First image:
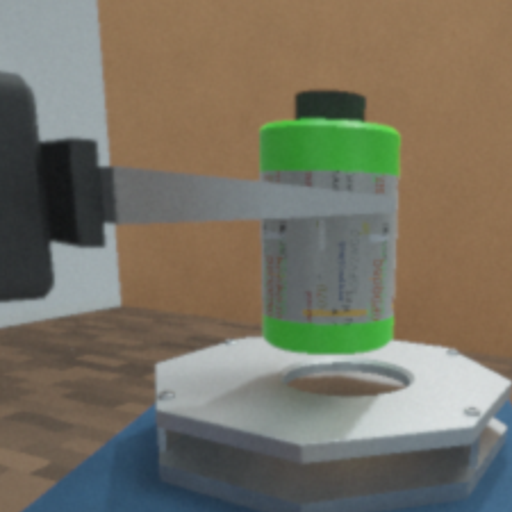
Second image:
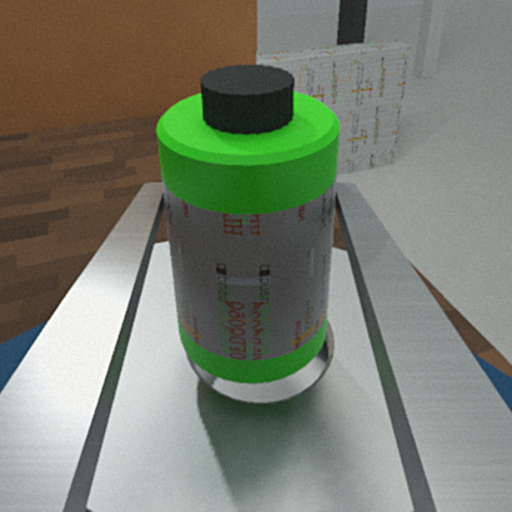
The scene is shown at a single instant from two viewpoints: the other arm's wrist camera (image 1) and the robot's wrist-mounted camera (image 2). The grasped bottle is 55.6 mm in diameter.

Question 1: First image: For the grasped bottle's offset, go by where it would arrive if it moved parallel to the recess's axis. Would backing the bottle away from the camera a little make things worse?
No
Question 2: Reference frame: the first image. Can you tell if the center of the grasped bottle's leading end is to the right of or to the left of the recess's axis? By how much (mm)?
Left, 8.7 mm
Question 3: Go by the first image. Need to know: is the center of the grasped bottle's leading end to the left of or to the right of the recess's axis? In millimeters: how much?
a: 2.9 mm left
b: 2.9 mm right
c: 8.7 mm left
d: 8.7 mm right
c
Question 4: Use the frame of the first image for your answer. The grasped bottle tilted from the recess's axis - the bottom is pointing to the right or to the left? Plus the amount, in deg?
0°
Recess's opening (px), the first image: (347, 374)
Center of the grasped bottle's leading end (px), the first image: (328, 341)
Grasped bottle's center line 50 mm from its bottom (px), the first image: (329, 222)
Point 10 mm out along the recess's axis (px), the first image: (347, 353)
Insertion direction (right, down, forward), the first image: [-0.03, 0.96, 0.27]
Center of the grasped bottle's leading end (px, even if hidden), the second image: (252, 323)
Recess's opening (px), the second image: (259, 335)
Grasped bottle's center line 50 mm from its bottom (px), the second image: (250, 213)
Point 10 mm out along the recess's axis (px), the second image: (259, 317)
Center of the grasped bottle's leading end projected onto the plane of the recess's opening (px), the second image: (252, 354)
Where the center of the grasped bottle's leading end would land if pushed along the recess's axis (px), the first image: (327, 377)
